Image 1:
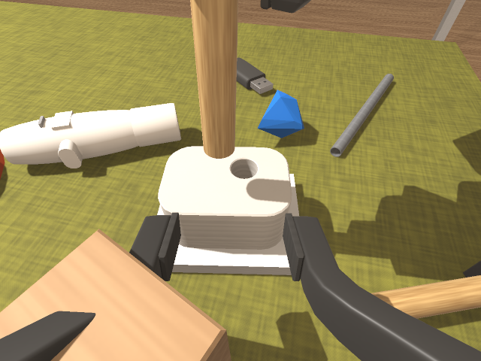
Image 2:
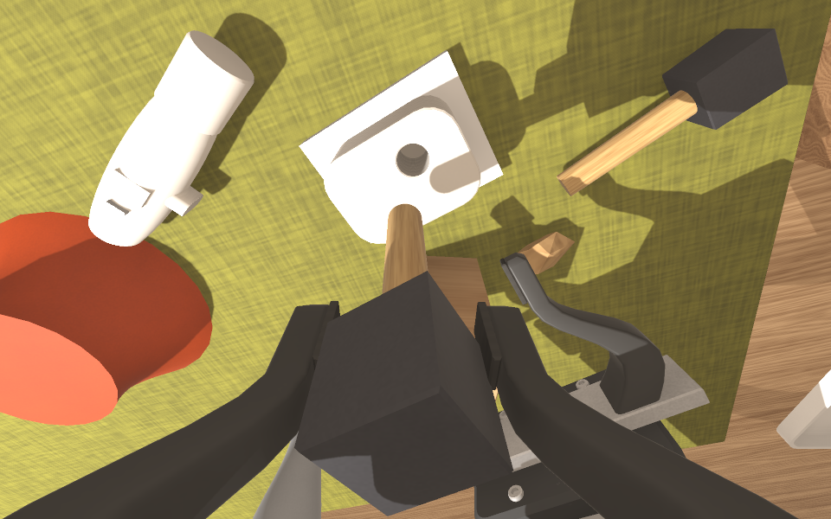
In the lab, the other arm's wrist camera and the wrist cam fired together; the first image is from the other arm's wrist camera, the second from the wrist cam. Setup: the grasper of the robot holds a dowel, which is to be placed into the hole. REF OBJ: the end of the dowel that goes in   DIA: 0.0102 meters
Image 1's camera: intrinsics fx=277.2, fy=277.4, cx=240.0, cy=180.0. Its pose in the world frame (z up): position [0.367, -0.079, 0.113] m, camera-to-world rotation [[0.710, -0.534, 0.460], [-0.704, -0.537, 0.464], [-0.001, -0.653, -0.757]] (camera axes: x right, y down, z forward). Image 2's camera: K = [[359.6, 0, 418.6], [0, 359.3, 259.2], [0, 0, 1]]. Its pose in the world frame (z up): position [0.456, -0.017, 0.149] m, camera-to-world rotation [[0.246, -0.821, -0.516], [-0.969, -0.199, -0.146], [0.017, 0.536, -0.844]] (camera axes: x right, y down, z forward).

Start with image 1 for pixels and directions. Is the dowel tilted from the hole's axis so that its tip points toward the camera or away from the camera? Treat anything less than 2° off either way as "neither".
neither
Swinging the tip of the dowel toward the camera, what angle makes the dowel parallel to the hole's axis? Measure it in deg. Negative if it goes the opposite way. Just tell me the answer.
-0.5
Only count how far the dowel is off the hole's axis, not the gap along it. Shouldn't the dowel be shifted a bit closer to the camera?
No
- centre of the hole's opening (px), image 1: (244, 167)
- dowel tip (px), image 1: (219, 147)
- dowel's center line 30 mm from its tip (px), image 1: (216, 55)
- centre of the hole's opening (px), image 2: (413, 160)
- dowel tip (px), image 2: (405, 219)
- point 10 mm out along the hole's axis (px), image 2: (413, 170)
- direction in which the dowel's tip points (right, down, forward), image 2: [-0.04, -0.51, 0.86]
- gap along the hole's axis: 19.0 mm
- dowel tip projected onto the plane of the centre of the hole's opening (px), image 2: (405, 195)
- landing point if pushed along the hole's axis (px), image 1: (222, 185)
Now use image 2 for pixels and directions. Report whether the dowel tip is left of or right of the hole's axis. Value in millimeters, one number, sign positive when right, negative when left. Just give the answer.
-2.3
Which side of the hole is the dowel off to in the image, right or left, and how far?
Left, 2.3 mm
